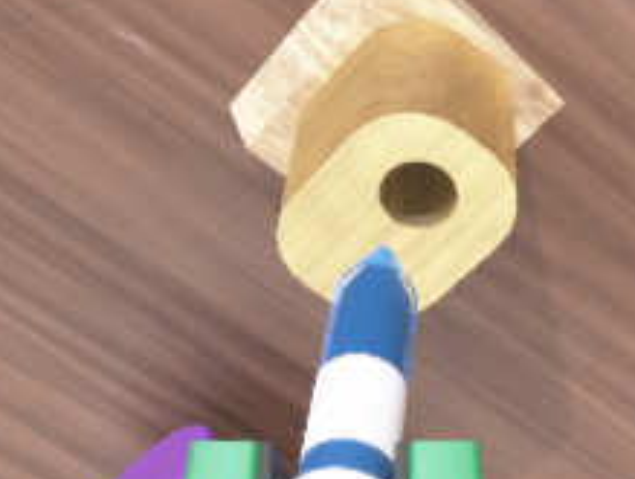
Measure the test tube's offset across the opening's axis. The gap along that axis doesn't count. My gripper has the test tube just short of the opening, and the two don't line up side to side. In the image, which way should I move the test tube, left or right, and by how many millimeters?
Right, 3.6 mm
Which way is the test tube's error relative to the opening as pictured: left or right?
Left
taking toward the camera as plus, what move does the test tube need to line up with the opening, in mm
-2.3 mm
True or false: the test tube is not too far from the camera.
True
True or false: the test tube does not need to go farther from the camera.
False
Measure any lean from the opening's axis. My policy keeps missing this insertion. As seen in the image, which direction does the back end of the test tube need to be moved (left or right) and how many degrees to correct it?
Right, 2 degrees
